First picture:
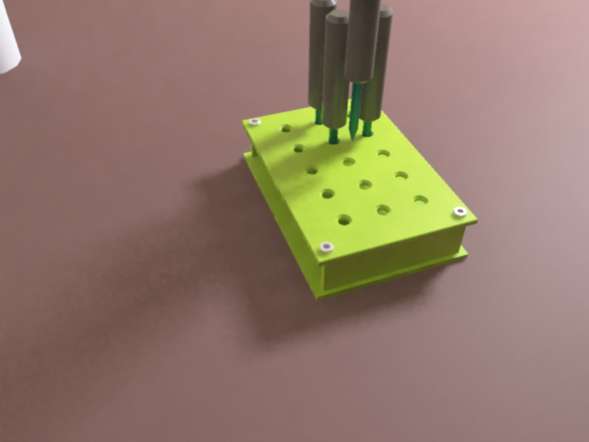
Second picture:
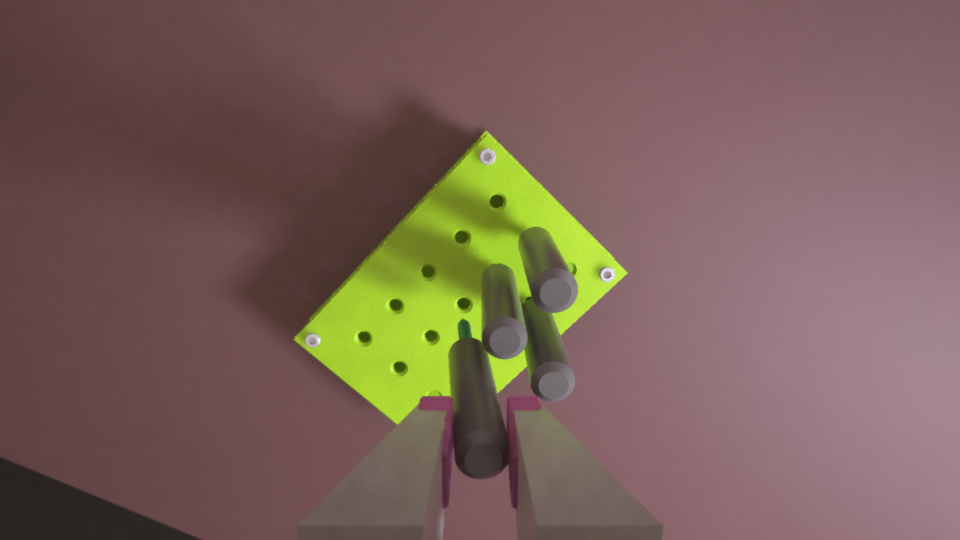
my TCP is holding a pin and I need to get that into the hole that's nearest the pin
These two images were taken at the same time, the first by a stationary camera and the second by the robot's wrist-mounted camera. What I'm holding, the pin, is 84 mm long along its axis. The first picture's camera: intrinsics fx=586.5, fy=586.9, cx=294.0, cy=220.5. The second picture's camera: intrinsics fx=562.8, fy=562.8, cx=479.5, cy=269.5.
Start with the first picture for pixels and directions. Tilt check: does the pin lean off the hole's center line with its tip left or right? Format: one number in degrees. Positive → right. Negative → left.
-1
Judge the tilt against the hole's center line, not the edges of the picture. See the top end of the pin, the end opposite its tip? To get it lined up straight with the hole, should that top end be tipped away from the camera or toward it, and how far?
Toward the camera, 5 degrees.
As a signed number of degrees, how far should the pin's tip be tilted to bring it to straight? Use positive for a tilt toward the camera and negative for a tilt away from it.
-5°
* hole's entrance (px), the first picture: [348, 161]
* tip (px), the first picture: [352, 141]
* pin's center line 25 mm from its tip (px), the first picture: [357, 89]
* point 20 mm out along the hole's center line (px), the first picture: [351, 125]
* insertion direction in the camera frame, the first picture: [0.00, 0.73, 0.68]
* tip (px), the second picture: [462, 319]
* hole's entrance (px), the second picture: [463, 304]
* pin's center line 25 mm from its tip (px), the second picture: [466, 347]
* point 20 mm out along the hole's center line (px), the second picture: [461, 325]
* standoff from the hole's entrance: 12 mm
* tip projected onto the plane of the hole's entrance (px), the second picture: [463, 307]
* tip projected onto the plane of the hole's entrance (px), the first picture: [350, 162]
